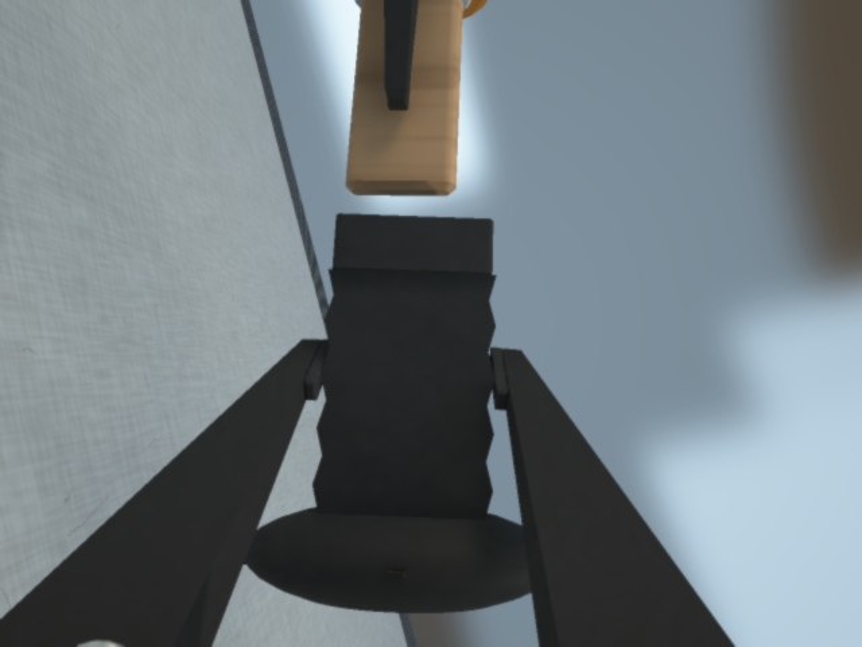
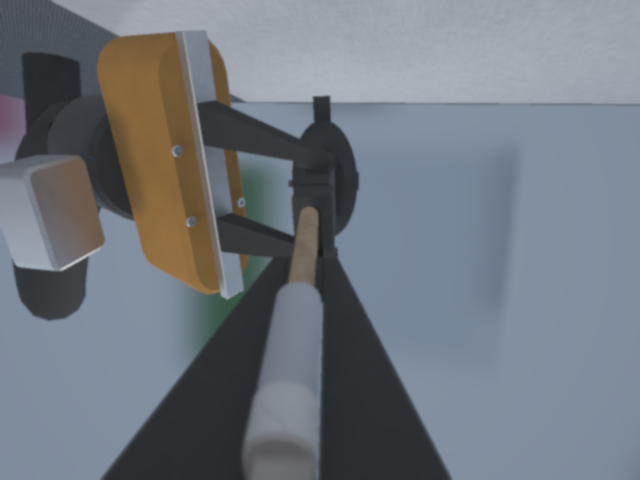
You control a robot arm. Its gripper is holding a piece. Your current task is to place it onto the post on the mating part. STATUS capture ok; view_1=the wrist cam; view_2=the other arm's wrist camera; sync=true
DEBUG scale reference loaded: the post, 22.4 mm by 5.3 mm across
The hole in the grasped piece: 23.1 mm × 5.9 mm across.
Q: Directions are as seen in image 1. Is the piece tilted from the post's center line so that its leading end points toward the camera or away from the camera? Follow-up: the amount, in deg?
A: toward, 3°

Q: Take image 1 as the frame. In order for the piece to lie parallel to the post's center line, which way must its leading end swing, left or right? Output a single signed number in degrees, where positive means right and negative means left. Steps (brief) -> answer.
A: Leading end at (415, 227)
50 mm back along its center line: (403, 487)
If it were straight, that would be at (401, 488)
The difference has a component of 2.6 px right
At about 5.53 px/mm, that's 2.6 / 5.53 = 0.5 mm
Its rear end leans asin(0.5 / 50) = 1° that way, so its leading end points left
=> 1

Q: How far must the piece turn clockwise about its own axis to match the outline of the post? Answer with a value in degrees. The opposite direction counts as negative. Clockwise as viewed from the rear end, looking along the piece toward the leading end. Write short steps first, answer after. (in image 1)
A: Across its leading end, its midline runs from (340, 224) to (490, 229)
Matched to the post, that would run from (341, 226) to (490, 228)
So it's rolled about 4° clockwise
=> -4

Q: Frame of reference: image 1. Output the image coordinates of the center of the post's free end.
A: (400, 192)

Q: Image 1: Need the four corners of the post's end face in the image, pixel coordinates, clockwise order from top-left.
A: (350, 189), (448, 190), (448, 196), (353, 195)

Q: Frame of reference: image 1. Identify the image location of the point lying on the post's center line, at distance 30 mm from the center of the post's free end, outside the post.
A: (391, 339)

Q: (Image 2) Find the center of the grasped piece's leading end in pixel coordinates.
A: (313, 239)

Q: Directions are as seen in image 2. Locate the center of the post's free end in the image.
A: (308, 239)

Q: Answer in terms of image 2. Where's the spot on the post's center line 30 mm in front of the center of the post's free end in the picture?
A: (312, 204)

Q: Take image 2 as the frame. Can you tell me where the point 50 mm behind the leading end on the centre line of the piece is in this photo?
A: (323, 190)

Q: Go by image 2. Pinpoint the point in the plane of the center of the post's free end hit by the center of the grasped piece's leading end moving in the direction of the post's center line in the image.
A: (312, 249)

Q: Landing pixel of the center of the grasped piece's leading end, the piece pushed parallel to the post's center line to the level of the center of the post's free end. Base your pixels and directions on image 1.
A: (417, 195)
